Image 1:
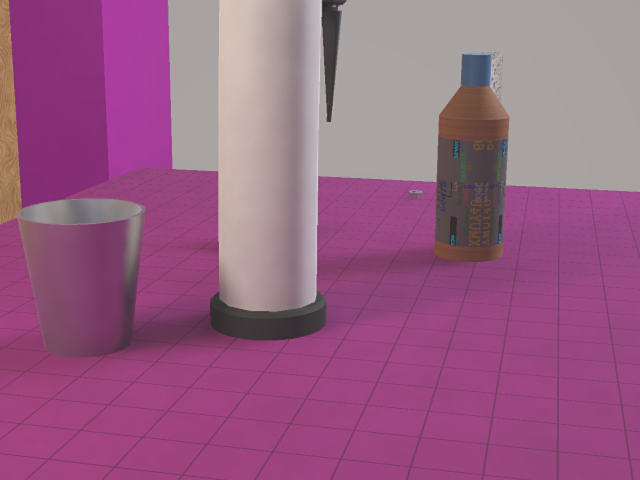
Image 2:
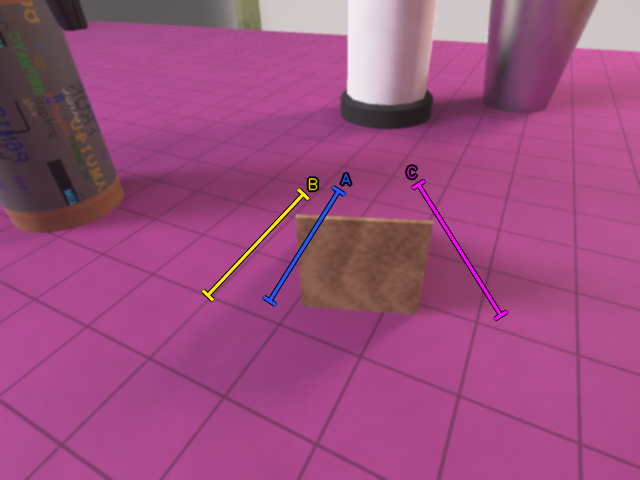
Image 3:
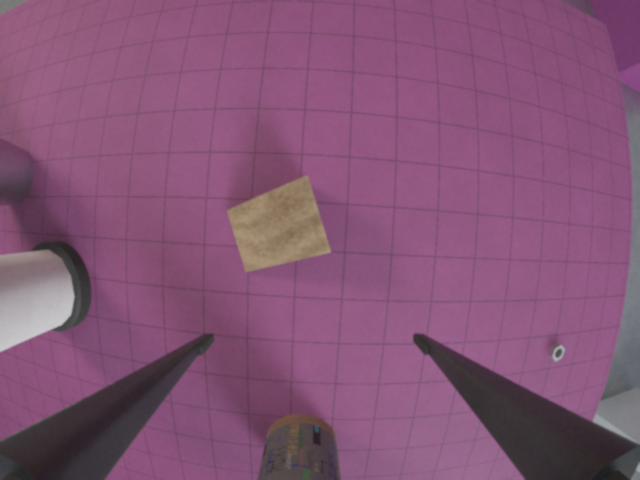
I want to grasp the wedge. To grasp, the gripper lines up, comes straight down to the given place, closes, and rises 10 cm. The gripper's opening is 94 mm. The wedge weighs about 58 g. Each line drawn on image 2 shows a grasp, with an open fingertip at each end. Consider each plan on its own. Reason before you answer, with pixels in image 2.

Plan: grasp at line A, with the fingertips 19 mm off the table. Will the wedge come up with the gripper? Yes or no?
Open fingertips: (269, 300) and (338, 190)
Way in: clear.
The fingers overlap it by 18 mm from their tips.
They meet a corner or a slope.
That's too steep for friction to hold.
Answer: No

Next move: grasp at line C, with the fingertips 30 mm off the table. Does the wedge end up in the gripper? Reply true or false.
Open fingertips: (418, 184) and (500, 315)
Way in: clear.
Between the pads: nothing. They close 9 mm to the side of it.
Answer: false
